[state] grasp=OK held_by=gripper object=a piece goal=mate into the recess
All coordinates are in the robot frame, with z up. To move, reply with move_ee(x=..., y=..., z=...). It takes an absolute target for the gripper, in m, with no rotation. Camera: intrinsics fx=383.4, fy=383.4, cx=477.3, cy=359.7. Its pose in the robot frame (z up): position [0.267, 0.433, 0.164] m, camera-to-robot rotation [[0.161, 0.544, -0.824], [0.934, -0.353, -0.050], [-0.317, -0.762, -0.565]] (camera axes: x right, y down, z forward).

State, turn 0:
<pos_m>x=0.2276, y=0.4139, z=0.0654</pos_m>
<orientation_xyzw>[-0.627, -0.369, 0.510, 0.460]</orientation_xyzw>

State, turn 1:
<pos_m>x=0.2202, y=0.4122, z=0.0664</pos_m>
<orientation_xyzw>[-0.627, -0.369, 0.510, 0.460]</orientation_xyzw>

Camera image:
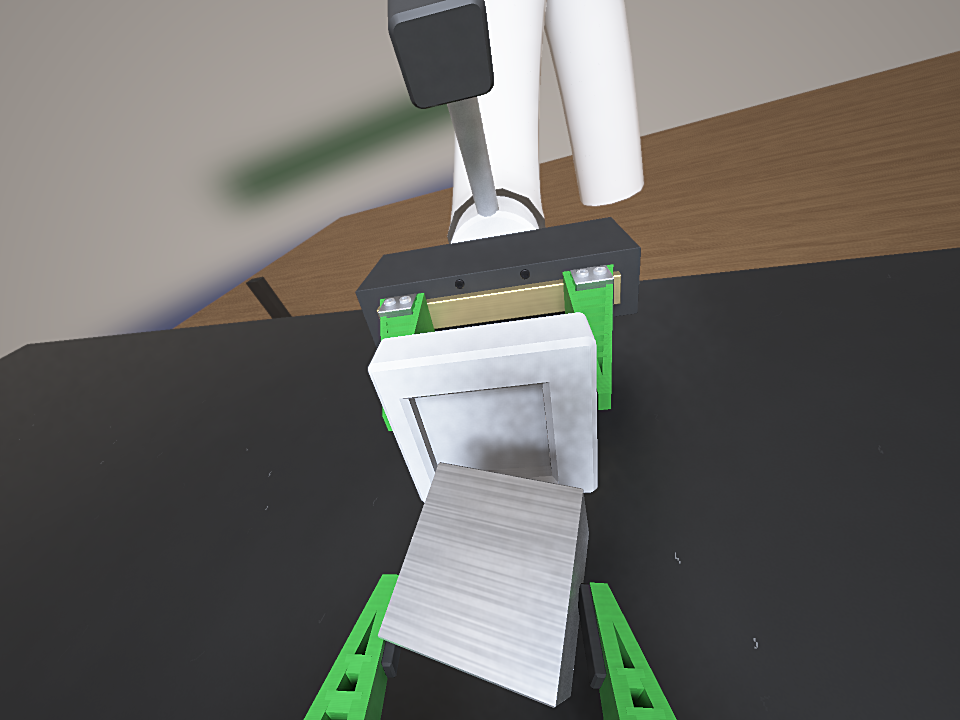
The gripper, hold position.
move_ee(x=0.2202, y=0.4122, z=0.0664)
